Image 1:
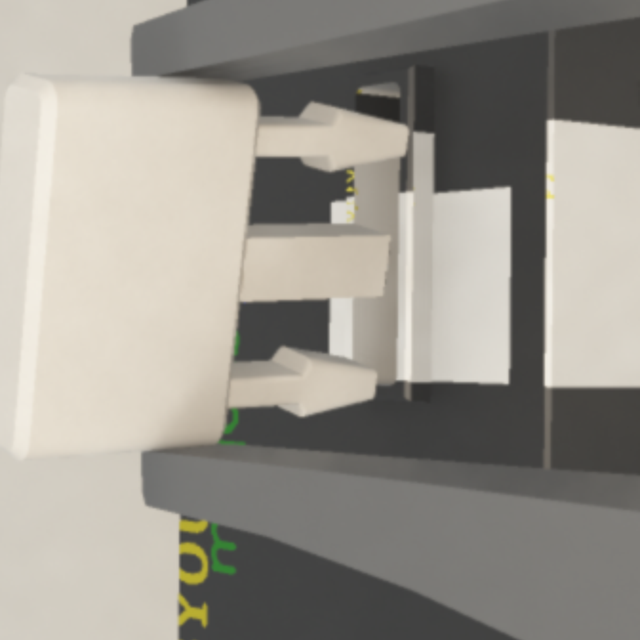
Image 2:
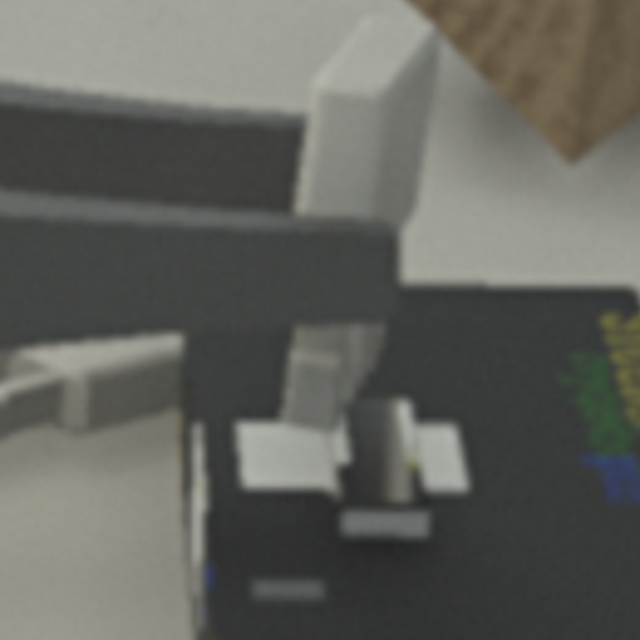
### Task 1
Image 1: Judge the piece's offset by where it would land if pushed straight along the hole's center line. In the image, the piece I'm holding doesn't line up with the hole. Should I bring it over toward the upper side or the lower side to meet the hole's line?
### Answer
upper
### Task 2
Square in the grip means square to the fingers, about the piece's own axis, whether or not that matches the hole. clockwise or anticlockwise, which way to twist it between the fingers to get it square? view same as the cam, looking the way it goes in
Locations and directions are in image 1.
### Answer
anticlockwise
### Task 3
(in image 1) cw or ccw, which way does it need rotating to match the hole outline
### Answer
ccw
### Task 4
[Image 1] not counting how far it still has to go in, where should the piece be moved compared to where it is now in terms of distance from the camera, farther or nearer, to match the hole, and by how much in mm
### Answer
farther, 5.2 mm
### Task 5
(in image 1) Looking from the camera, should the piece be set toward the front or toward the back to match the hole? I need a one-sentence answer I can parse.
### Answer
It should be set toward the back.
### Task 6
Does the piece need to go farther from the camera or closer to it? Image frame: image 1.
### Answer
Farther from the camera, by 5.2 mm.
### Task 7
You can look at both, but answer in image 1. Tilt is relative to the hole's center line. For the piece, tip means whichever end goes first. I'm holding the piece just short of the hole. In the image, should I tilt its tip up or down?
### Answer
Down
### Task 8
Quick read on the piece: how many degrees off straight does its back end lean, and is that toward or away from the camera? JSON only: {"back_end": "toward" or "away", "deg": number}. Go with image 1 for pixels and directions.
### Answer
{"back_end": "away", "deg": 5.5}
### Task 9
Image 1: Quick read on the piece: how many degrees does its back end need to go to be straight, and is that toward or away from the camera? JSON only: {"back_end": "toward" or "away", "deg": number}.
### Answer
{"back_end": "toward", "deg": 5.5}
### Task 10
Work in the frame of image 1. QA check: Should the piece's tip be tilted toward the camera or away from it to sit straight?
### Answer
The tip should be tilted 5.5° away from the camera.
